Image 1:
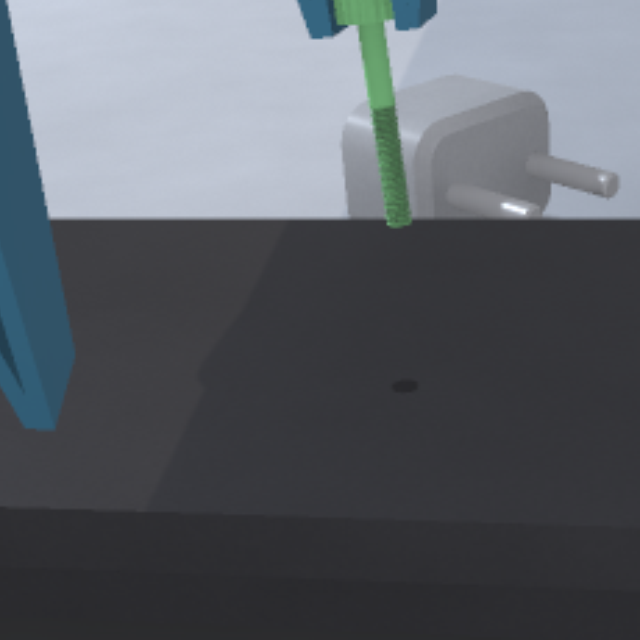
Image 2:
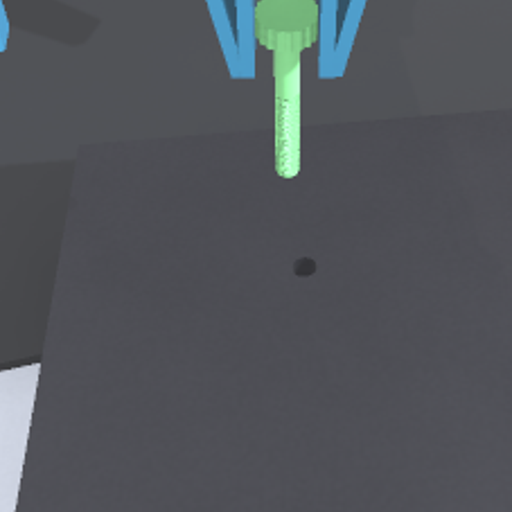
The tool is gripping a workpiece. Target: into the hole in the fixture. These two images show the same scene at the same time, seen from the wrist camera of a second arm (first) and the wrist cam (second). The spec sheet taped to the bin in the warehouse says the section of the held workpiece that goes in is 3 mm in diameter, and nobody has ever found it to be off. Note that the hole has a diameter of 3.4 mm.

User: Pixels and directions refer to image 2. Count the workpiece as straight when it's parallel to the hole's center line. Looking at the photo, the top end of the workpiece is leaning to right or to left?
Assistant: right
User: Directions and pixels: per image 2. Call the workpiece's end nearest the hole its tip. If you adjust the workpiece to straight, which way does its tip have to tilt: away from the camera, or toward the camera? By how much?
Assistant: Toward the camera, 5 degrees
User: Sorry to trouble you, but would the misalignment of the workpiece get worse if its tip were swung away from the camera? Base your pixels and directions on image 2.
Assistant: Yes
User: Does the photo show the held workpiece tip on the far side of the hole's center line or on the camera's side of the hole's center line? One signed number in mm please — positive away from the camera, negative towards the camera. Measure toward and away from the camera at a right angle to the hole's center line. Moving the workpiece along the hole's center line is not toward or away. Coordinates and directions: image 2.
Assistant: -1
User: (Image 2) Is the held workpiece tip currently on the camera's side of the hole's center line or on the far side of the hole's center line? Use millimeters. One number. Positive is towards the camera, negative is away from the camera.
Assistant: 1
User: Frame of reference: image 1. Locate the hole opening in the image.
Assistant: [405, 386]
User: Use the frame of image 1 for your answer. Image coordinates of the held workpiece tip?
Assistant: [399, 223]
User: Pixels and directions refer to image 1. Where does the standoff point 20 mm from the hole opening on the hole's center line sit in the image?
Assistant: [391, 230]
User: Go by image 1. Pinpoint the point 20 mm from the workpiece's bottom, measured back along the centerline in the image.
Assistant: [373, 46]
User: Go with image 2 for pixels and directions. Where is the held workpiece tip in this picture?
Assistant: [287, 168]
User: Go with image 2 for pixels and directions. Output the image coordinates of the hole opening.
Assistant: [304, 267]
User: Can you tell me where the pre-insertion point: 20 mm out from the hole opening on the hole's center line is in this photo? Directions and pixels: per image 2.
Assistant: [292, 161]
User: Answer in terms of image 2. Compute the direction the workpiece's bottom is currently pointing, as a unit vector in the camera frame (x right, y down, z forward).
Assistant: [-0.02, 0.74, 0.67]
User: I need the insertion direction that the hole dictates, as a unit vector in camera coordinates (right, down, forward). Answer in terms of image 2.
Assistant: [0.07, 0.78, 0.62]
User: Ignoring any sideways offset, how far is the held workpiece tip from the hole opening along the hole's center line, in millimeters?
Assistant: 20 mm
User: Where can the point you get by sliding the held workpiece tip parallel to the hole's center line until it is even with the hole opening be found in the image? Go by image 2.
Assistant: [300, 276]
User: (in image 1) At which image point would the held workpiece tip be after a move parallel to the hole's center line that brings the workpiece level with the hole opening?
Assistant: [412, 380]
